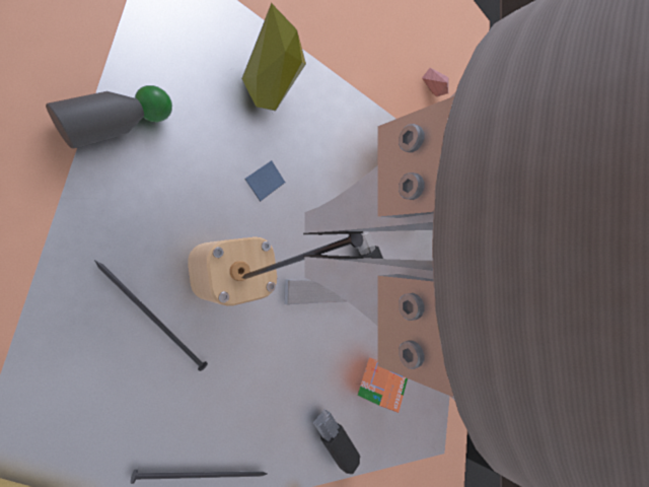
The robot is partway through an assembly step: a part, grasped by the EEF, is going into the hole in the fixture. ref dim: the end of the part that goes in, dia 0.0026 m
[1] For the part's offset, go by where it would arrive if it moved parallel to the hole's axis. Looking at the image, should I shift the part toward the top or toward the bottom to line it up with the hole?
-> Shift it toward the top of the image.

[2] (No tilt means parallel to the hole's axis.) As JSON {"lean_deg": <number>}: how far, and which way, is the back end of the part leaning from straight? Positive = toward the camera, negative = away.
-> {"lean_deg": -2}

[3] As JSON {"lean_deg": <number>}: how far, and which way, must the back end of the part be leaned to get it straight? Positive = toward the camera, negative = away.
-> {"lean_deg": 2}

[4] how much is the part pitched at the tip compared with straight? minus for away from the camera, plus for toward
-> +2°

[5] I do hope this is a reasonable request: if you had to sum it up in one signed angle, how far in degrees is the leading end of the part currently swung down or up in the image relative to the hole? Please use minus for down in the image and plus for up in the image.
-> -12°
